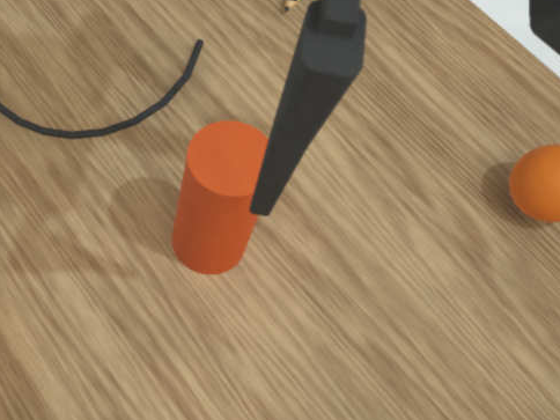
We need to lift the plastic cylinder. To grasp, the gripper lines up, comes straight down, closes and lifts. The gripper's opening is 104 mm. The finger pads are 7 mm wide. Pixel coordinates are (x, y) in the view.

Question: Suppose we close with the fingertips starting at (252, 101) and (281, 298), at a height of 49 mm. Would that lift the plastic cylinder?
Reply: No
